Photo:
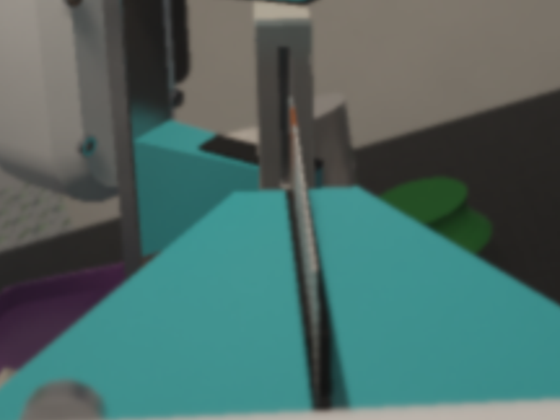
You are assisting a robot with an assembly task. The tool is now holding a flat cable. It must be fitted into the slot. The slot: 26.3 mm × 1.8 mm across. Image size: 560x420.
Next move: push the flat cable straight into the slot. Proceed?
Yes. It's lined up and straight, so guide it straight in.

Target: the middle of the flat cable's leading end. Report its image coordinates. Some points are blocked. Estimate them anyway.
x=292, y=175

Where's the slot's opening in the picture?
x=285, y=118

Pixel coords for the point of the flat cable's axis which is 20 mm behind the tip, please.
x=301, y=254

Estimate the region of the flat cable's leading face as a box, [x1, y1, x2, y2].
[288, 100, 295, 246]

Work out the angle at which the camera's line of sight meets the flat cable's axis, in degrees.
28

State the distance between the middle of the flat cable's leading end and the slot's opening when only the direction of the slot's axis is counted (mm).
20.2

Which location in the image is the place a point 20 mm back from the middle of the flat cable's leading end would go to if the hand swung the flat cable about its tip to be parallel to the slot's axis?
x=302, y=254

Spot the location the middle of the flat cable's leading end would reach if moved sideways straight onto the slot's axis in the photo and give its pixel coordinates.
x=292, y=173

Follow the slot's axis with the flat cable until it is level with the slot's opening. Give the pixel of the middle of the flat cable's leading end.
x=285, y=120
